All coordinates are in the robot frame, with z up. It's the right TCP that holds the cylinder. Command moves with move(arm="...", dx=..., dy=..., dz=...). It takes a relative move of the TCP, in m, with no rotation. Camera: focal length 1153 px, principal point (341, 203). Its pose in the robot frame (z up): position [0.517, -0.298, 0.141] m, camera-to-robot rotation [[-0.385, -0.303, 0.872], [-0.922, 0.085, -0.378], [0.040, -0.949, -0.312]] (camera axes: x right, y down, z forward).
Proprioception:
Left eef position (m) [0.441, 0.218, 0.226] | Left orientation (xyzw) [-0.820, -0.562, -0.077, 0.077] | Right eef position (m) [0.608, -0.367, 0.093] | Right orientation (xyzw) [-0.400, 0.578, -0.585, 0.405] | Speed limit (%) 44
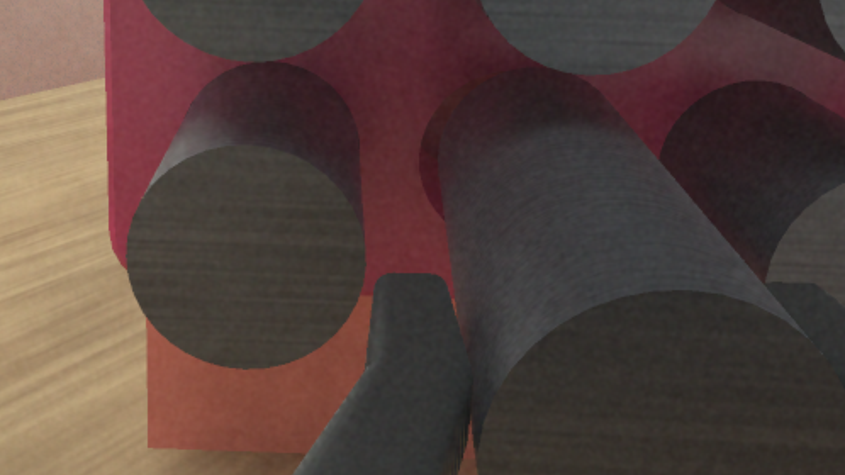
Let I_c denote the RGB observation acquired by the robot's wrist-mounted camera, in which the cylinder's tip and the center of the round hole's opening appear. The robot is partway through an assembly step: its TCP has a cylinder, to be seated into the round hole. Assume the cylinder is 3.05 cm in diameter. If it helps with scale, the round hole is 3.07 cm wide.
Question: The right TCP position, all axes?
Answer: [0.608, -0.367, 0.093]
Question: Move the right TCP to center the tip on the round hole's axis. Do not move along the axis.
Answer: move(arm="right", dx=0.001, dy=0.002, dz=-0.003)
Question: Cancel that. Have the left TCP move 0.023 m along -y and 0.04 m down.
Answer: move(arm="left", dx=0.000, dy=-0.023, dz=-0.040)
